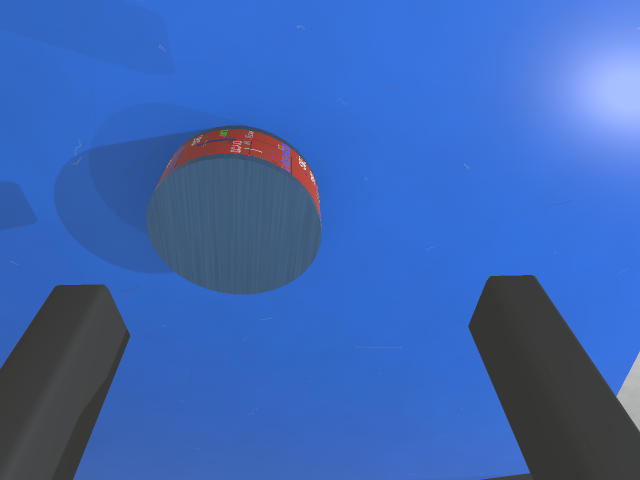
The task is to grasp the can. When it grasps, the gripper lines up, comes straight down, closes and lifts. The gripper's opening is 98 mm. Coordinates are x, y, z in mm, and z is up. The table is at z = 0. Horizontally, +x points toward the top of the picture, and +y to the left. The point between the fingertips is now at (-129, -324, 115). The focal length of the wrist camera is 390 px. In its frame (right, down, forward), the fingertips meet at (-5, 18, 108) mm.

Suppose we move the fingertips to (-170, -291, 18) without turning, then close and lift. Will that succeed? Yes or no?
Yes
